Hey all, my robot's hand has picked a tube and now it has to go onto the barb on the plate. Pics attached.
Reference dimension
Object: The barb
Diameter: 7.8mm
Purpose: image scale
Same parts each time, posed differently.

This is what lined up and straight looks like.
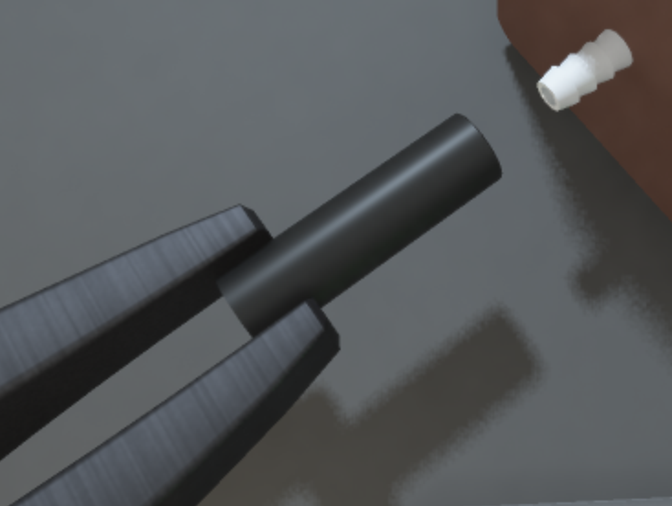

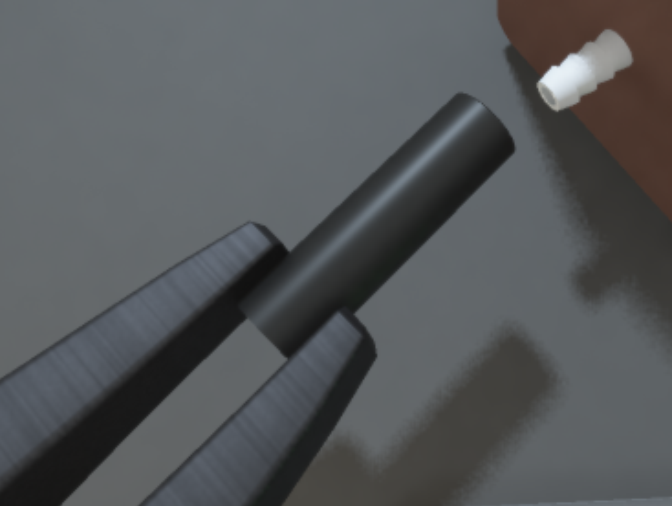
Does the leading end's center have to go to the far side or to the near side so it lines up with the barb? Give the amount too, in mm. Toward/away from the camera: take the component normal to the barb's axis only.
6.7 mm to the far side
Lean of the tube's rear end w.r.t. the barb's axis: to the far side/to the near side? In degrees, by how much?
3° to the near side
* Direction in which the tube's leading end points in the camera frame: [0.69, -0.66, 0.29]
